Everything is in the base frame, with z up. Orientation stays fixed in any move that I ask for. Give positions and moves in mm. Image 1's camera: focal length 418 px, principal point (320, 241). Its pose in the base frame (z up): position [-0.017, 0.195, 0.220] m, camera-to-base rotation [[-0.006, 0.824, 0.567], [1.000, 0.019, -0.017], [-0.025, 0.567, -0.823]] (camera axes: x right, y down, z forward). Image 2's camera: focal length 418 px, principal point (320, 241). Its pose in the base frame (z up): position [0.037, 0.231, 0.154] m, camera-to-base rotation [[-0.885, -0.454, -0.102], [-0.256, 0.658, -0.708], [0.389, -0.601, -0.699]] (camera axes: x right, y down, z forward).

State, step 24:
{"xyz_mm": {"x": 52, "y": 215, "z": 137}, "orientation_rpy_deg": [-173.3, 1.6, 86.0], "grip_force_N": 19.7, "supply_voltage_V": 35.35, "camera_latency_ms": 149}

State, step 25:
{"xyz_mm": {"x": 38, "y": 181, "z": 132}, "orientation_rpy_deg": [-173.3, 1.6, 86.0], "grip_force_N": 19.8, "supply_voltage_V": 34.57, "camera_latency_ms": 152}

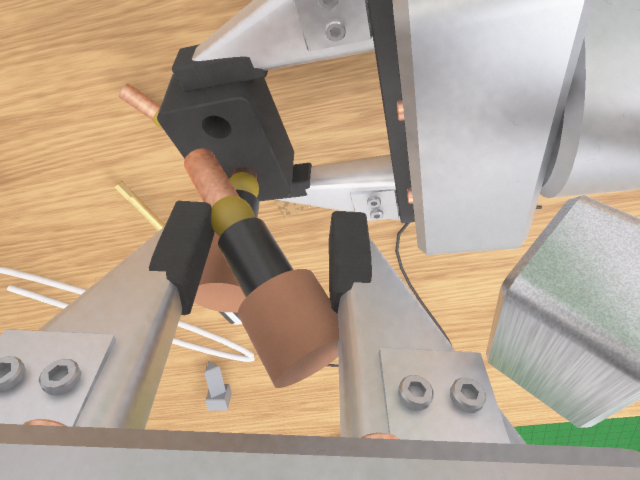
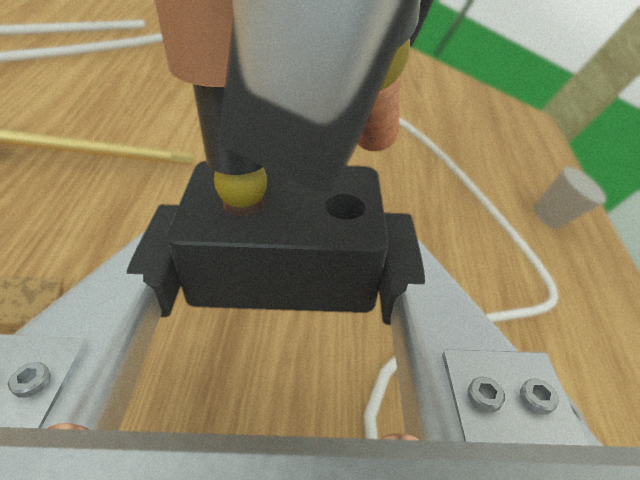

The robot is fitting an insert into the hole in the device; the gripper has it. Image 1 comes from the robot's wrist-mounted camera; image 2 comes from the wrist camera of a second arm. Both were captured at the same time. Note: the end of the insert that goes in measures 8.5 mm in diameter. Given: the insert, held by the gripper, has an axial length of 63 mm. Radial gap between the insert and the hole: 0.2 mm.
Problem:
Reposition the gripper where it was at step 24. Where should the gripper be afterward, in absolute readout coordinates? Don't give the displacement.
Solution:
{"x": 52, "y": 215, "z": 137}

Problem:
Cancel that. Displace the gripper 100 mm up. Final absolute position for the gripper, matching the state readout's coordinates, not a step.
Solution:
{"x": 38, "y": 181, "z": 232}

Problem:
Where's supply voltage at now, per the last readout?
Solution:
34.57 V
